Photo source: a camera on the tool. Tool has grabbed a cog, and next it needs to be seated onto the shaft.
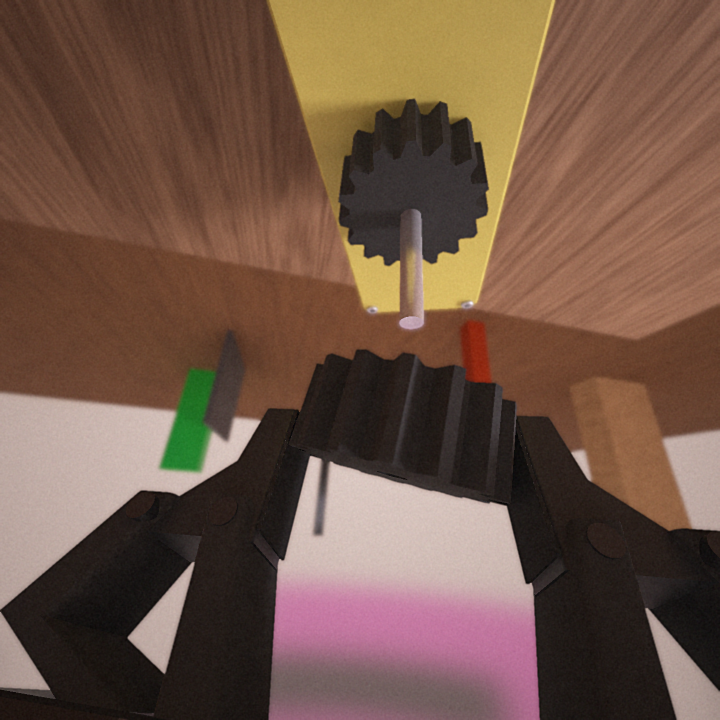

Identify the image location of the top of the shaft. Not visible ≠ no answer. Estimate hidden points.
(411, 323)
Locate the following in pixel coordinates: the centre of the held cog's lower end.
(408, 395)
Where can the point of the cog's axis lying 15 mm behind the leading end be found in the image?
(395, 458)
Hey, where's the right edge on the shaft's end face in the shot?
(424, 322)
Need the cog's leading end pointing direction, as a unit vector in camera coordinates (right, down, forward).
[0.25, -0.89, 0.38]
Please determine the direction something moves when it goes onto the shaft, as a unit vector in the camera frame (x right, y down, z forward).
[0.06, -0.91, 0.41]
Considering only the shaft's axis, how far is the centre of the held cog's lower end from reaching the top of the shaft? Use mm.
20.1 mm
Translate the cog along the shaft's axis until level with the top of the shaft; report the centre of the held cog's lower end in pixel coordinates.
(408, 323)
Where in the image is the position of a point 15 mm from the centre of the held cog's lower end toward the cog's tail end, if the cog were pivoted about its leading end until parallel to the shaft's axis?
(408, 460)
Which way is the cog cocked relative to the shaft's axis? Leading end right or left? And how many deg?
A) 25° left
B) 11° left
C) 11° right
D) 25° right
C
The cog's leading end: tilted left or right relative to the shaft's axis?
right
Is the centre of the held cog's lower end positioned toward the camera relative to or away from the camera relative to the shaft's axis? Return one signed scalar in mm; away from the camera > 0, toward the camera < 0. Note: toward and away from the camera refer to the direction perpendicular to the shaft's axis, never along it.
0.2
